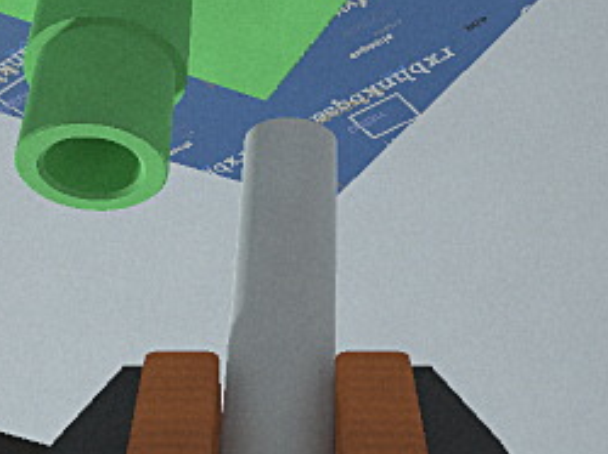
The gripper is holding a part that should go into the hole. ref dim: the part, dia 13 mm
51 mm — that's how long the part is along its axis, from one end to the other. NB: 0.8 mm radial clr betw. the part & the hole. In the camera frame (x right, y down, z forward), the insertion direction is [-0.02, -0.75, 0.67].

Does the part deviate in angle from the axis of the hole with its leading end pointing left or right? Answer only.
Right
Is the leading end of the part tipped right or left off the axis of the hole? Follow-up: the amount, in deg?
3 deg right
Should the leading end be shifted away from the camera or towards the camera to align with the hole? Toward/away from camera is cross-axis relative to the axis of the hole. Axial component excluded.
Away
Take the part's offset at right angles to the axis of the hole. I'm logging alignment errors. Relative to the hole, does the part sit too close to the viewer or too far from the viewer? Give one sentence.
It sits too close to the viewer.
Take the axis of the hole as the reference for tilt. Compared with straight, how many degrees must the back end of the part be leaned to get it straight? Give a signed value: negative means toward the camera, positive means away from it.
-6°
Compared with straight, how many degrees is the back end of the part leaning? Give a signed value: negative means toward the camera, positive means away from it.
+6°
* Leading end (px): (290, 143)
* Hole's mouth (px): (91, 170)
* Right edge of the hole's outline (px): (140, 172)
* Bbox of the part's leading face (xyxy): [245, 117, 336, 167]
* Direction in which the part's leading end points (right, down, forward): [0.05, -0.80, 0.59]
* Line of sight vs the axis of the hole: 55 deg
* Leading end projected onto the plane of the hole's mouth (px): (290, 126)
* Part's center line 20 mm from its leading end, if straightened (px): (296, 269)
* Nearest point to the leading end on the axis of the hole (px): (89, 186)
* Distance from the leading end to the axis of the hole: 31 mm
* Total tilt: 7 deg
